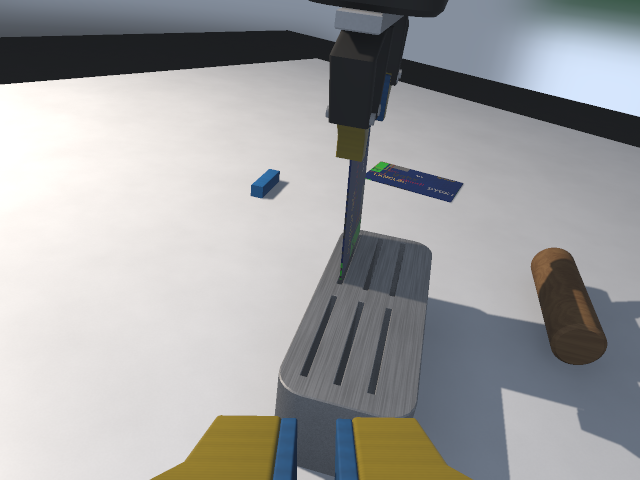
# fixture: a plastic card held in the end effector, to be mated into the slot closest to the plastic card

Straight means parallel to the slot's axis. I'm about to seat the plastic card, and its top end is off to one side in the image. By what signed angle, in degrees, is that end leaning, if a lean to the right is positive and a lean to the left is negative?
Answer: -3°
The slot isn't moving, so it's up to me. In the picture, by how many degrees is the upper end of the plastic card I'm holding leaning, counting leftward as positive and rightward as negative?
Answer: 3°
